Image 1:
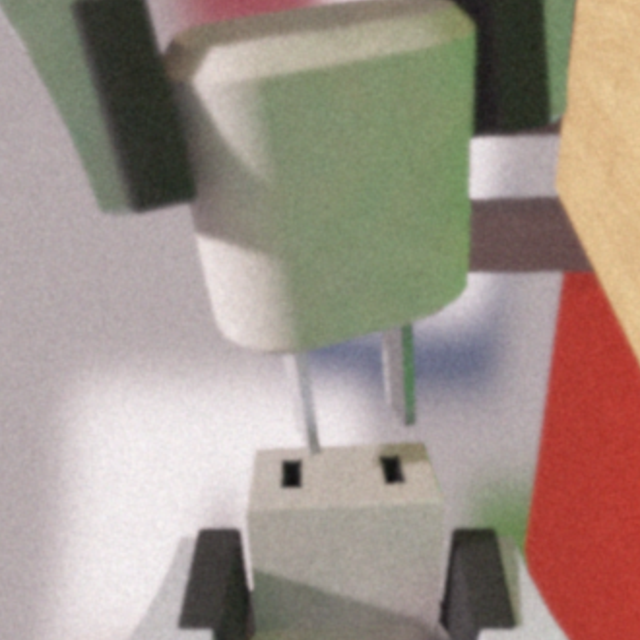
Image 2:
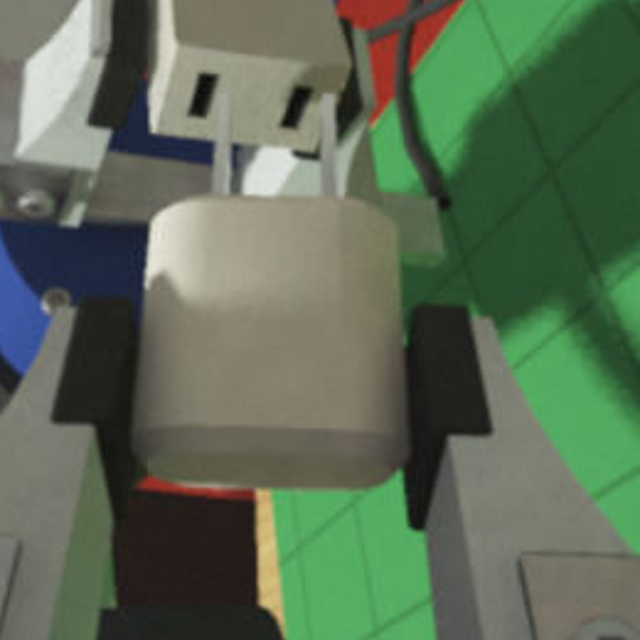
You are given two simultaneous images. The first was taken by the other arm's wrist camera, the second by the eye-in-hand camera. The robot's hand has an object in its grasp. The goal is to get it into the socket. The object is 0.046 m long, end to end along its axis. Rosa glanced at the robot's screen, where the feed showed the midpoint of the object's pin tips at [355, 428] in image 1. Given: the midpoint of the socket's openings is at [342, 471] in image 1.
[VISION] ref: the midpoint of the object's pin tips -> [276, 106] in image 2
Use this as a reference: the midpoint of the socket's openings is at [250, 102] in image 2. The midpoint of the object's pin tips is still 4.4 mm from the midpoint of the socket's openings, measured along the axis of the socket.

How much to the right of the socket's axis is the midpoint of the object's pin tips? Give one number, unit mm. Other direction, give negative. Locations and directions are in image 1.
1.8

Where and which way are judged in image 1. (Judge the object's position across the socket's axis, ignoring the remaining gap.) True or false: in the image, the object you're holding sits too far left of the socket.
False

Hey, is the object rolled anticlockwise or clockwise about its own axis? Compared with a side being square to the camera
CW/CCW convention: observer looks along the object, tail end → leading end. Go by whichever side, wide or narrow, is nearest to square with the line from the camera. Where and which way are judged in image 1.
Anticlockwise

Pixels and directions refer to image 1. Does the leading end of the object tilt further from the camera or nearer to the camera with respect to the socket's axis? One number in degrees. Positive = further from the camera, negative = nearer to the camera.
13

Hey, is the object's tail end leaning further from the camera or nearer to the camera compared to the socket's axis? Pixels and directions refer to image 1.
Nearer

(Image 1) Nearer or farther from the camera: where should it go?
nearer

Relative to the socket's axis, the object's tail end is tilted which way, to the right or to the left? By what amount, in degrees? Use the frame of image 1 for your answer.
Left, 4 deg

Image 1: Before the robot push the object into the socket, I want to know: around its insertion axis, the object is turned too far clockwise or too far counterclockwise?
Too far counterclockwise
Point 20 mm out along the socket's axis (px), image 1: [339, 317]
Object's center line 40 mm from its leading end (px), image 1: [320, 89]
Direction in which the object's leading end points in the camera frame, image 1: [0.09, 0.77, 0.64]
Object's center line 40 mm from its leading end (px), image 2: [269, 417]
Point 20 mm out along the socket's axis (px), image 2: [270, 214]
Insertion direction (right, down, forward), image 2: [-0.11, -0.74, 0.67]
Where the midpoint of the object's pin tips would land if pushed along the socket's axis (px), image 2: [271, 84]
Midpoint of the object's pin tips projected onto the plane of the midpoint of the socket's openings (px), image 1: [355, 458]
